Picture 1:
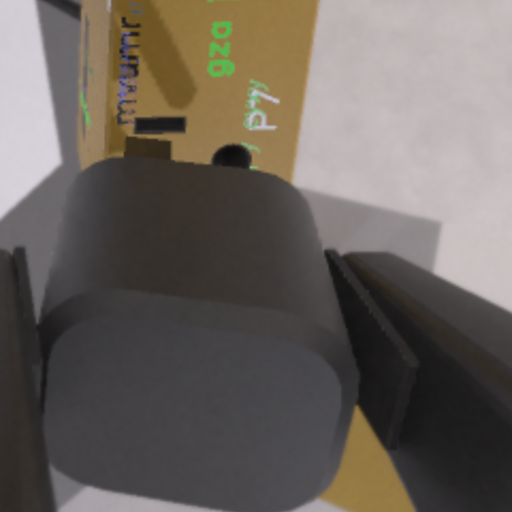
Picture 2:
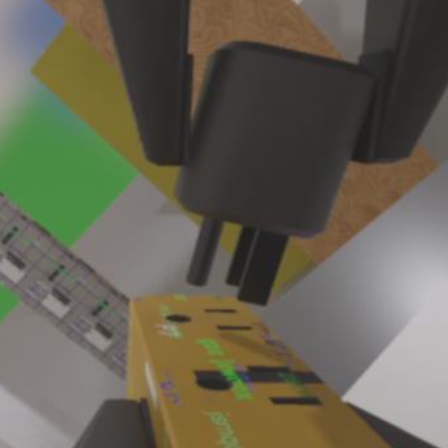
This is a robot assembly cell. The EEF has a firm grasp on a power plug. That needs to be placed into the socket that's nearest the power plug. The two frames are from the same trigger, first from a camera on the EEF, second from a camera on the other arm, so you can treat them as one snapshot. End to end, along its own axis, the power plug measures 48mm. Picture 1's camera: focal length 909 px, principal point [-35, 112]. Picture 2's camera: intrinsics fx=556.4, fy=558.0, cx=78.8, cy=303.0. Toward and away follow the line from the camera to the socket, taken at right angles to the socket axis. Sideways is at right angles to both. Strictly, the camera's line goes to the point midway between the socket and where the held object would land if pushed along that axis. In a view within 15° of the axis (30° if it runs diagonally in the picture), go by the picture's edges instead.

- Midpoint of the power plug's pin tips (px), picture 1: [179, 185]
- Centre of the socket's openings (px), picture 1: [191, 162]
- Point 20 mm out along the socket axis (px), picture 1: [225, 237]
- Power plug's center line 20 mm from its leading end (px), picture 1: [181, 261]
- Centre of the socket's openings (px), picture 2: [204, 318]
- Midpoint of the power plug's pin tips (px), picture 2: [221, 289]
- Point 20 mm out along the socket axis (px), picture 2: [211, 229]
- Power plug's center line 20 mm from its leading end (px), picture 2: [248, 200]
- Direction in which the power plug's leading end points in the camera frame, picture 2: [-0.20, 0.93, 0.31]
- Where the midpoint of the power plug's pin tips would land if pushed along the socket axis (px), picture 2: [219, 319]
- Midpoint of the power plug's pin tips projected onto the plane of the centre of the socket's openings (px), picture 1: [170, 162]
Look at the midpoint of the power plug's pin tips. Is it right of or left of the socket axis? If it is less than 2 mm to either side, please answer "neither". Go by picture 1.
Left
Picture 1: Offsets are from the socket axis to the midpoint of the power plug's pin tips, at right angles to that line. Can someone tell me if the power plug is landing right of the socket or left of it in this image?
It's landing left of it.
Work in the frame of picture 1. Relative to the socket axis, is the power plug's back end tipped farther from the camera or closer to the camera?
Closer
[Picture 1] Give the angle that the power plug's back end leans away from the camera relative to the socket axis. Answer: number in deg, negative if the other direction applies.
-7
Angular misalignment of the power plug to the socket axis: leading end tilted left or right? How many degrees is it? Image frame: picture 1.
9° right
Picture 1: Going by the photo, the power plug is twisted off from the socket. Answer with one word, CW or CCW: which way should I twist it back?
CCW
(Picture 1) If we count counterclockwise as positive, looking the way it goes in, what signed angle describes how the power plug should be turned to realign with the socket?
3°
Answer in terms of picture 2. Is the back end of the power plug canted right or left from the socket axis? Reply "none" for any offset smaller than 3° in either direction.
Right
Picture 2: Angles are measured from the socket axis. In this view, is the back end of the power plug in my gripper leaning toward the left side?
No
